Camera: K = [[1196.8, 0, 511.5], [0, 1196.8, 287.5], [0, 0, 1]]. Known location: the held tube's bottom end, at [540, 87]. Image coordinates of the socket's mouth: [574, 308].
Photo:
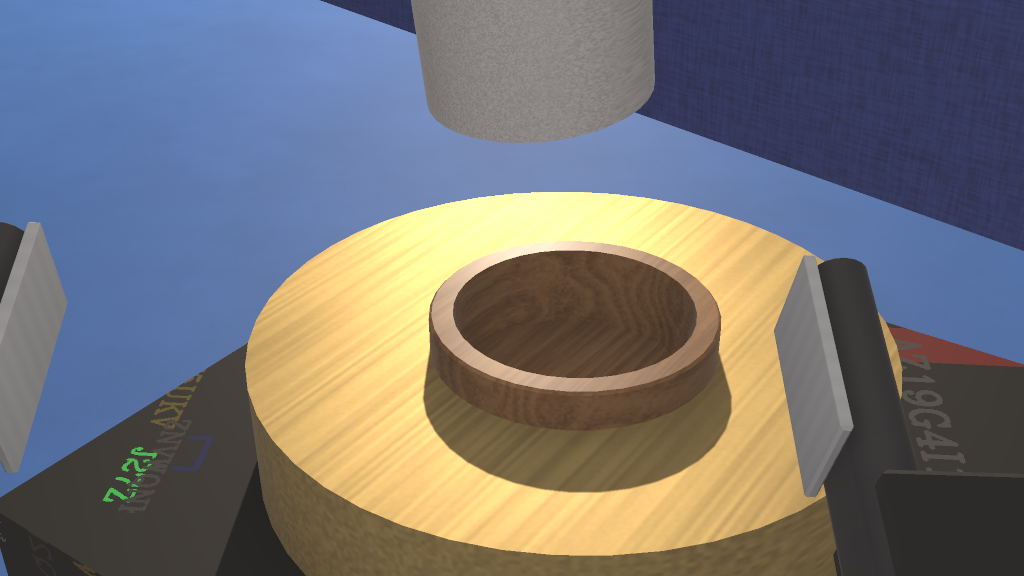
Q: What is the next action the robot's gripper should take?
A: Swing the held tube's top 5.3° to the right and 5.0° away from the viewer, pivoting on its tip. Move the held tube 5 mm to the right and 5 mm toward the viewer. Then guide it straight in.
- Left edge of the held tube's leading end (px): [427, 95]
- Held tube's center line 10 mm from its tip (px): [533, 17]
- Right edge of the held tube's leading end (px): [654, 79]
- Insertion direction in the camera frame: [0.00, 0.86, 0.51]
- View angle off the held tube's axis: 64.2°
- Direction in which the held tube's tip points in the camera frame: [0.10, 0.81, 0.57]
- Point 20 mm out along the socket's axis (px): [577, 182]
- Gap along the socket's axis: 32 mm
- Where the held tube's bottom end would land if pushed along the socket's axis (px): [538, 290]
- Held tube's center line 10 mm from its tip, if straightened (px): [540, 14]
